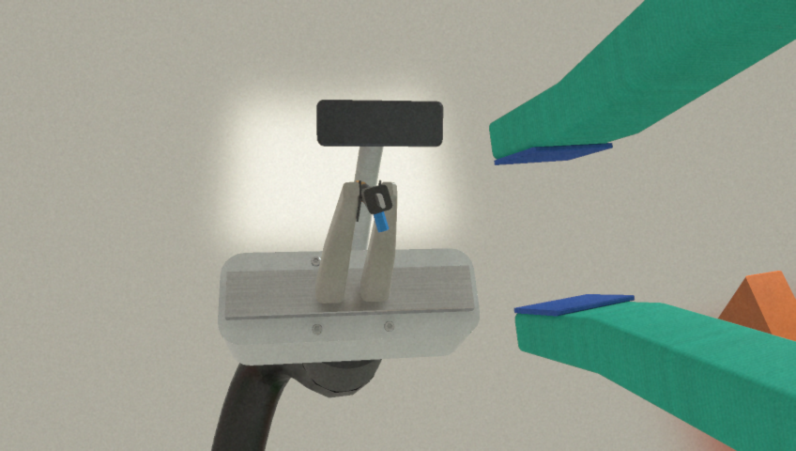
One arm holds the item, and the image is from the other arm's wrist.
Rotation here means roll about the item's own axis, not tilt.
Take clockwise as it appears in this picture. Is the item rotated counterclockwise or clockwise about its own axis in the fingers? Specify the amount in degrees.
16.7° counterclockwise
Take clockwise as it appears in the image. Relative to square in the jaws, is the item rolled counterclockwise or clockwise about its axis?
Counterclockwise
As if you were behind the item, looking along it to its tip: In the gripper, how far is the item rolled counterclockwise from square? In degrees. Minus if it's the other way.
-16.7
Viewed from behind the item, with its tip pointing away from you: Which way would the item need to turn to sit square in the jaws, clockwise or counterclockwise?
Counterclockwise
